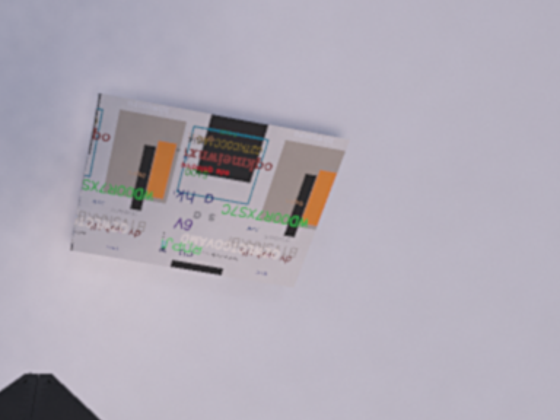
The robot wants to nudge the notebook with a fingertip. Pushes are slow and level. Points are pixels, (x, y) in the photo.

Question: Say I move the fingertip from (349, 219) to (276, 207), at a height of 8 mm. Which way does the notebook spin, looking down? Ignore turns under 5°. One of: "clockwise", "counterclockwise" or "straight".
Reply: straight
